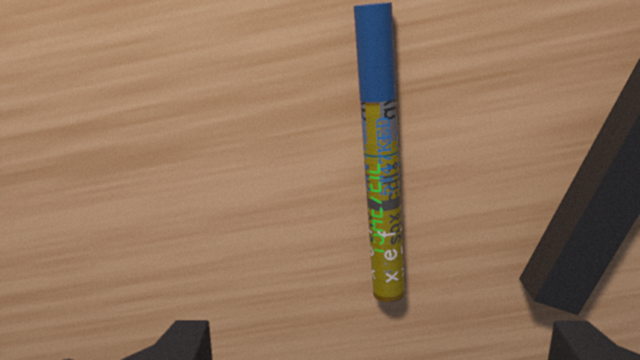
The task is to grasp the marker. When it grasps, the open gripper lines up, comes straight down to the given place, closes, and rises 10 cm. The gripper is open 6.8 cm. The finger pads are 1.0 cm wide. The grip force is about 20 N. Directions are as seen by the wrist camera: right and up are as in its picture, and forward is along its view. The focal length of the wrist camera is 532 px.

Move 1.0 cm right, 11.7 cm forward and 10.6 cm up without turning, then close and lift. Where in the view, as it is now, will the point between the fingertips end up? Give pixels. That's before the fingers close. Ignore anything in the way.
(371, 3)

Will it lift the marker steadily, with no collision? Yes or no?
Yes

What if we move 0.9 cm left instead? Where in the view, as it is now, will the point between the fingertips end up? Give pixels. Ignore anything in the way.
(332, 341)

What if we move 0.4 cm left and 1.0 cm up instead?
(357, 291)

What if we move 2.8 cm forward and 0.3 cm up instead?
(367, 295)
